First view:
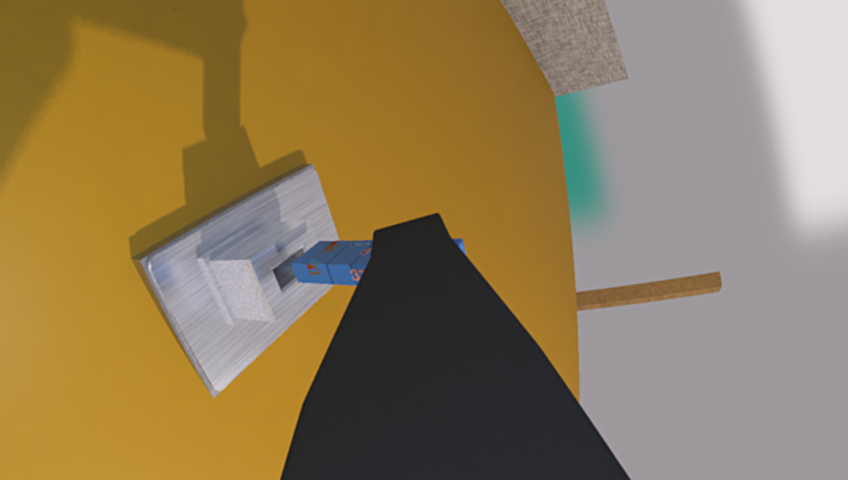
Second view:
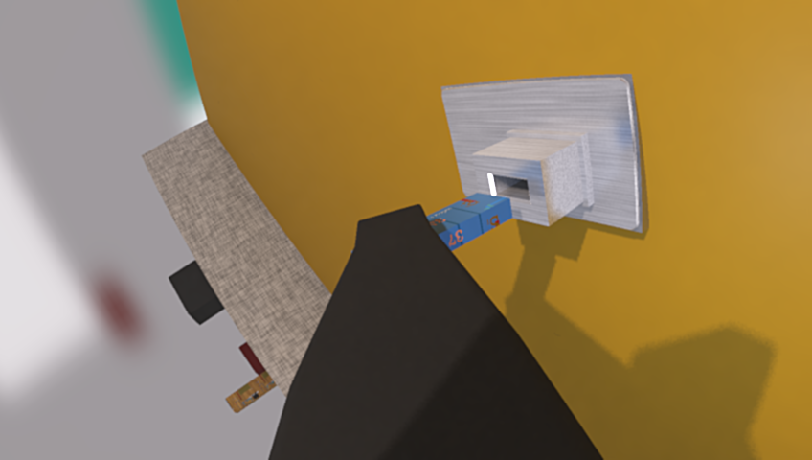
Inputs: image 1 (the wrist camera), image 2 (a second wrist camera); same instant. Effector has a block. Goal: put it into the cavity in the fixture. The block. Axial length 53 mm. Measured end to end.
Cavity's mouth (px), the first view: (293, 268)
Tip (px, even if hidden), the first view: (308, 261)
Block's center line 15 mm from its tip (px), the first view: (343, 261)
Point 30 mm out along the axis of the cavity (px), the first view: (363, 266)
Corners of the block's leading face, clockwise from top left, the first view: (291, 263), (318, 242), (323, 258), (297, 280)
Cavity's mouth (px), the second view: (508, 188)
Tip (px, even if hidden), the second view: (495, 204)
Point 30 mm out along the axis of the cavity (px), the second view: (447, 222)
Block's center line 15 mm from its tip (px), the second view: (463, 220)
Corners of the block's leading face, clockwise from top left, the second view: (478, 193), (509, 198), (512, 215), (481, 209)
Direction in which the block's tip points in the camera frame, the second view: [0.79, -0.38, 0.48]
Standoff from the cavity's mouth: 8.4 mm
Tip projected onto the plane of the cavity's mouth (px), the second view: (510, 195)
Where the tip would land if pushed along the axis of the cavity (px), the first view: (290, 261)

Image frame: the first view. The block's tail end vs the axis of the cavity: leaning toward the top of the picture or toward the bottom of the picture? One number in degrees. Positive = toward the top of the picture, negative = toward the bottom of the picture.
-2

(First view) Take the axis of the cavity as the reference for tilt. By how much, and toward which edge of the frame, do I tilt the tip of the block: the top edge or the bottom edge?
2° toward the bottom edge

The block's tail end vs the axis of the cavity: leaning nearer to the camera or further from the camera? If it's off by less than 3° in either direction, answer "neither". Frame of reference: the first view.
neither

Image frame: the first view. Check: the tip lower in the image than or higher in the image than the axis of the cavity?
Higher

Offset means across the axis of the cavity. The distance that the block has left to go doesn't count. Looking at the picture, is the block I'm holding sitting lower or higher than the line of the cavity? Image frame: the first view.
higher

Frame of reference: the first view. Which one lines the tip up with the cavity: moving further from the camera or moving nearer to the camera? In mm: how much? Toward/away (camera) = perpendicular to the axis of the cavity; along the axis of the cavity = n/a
1.5 mm further
